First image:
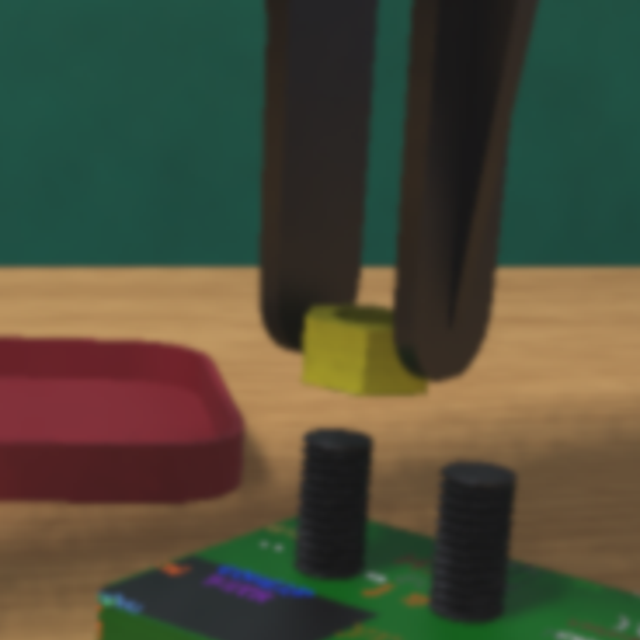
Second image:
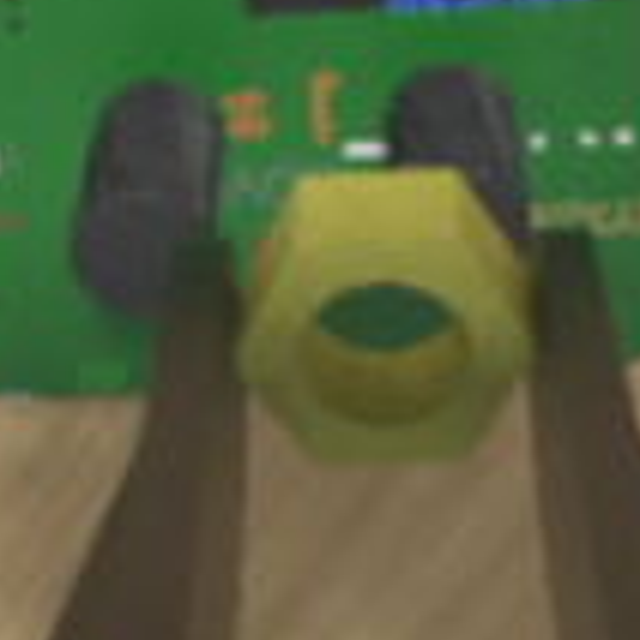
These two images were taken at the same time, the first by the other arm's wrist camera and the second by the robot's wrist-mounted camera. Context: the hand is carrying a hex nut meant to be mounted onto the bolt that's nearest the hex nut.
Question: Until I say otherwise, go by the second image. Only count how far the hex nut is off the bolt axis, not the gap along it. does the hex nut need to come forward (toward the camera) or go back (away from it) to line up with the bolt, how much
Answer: back, 2 mm
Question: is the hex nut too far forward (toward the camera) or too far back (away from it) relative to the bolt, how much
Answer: too far forward, 2 mm
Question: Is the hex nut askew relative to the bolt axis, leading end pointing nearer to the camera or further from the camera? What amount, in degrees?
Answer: 1° nearer
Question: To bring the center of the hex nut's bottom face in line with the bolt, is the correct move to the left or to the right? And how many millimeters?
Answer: 6 mm right
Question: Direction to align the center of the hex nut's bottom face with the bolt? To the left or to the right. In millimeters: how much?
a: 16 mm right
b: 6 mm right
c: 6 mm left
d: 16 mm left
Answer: b
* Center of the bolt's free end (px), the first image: [338, 436]
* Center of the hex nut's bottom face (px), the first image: [366, 381]
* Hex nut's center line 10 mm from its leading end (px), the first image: [372, 318]
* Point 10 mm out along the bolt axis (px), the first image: [342, 375]
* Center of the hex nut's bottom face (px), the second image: [384, 283]
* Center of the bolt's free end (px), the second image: [459, 240]
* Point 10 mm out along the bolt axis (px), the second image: [464, 302]
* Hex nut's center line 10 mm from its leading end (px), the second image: [384, 354]
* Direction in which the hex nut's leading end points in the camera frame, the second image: [0.02, -0.51, 0.86]
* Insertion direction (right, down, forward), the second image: [0.02, -0.50, 0.87]
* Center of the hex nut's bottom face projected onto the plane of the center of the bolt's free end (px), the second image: [383, 218]
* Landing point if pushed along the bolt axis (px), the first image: [361, 446]
